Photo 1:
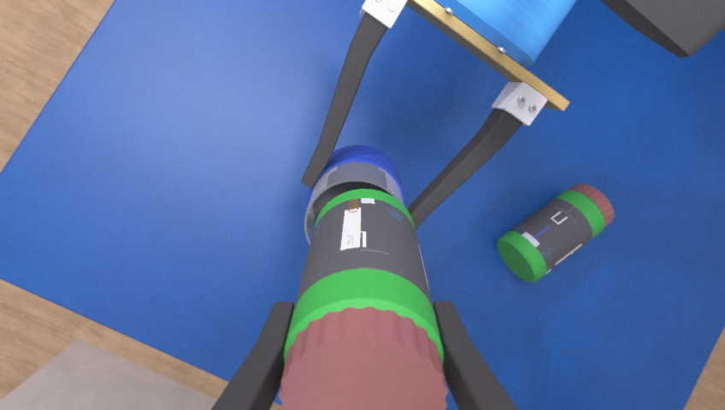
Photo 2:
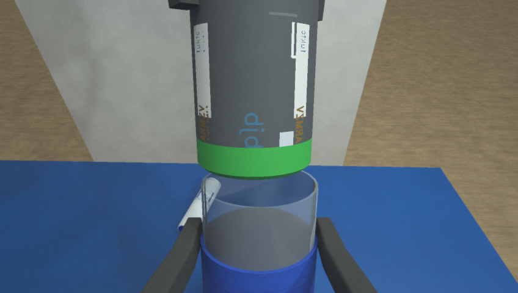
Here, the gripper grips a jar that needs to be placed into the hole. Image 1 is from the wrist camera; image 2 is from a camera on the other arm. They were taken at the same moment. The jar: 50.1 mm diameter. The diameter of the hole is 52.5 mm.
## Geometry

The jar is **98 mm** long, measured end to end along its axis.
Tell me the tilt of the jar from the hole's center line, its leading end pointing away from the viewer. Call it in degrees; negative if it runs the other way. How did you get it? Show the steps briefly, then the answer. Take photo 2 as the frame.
If it were straight, the jar would be seen about 72° from end-on
It's seen about 73° from end-on
Its rear end leans 73 - 72 = 1° away from the viewer, so its leading end points toward the viewer
=> -1
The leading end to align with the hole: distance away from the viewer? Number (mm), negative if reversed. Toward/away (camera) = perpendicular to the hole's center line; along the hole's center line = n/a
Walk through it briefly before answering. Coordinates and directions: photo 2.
Photo 2: leading end at (254, 161), hole at (259, 181)
Photo 1: leading end at (364, 233), hole at (355, 227)
Let g be the gap along the axis, d the offset away from photo 2's camera, and s the offset to the right in photo 2
s ≈ -2.5 mm
In photo 2 it looks 8.6 mm out along the axis: 0.93 g + 0.38 d = 8.6
In photo 1 it looks 2.7 mm out along the axis: 0.45 g + 0.77 d - 0.44 s = 2.7
Solving: g = 11.0 mm, d = -4.4 mm
=> 4.4
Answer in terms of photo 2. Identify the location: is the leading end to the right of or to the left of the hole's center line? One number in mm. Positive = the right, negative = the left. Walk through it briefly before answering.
Leading end at (254, 161), hole at (259, 181)
Gap along the axis ≈ 11.2 mm
Pushed straight in, it lands at (254, 184)
Its miss has a component of 5.3 px to the left
Scale that way ≈ 2.13 px/mm
Offset = 5.3 / 2.13 = 2.5 mm
=> -2.5
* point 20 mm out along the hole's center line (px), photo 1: (355, 246)
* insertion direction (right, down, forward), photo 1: [0.00, -0.40, 0.92]
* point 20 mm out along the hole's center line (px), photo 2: (260, 140)
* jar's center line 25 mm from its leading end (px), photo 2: (254, 106)
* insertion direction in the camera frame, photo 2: [-0.01, 0.96, 0.26]
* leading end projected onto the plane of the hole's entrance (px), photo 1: (364, 223)
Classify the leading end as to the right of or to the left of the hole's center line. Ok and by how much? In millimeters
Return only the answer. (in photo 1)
4.5 mm right
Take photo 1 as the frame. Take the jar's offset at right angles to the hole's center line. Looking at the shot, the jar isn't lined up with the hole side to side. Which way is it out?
Right
